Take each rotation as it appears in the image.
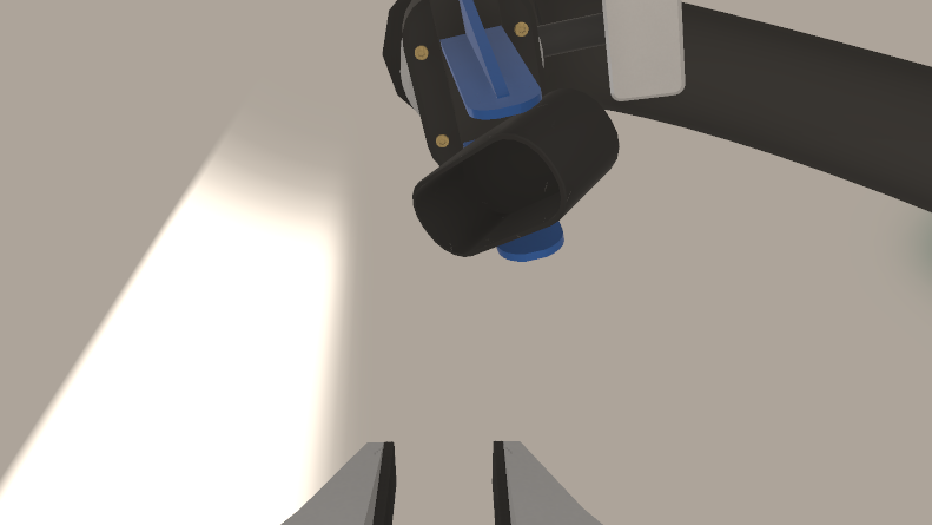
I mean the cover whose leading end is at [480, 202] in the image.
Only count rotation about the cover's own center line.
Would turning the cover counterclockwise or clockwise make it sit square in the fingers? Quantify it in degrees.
Clockwise, 27°
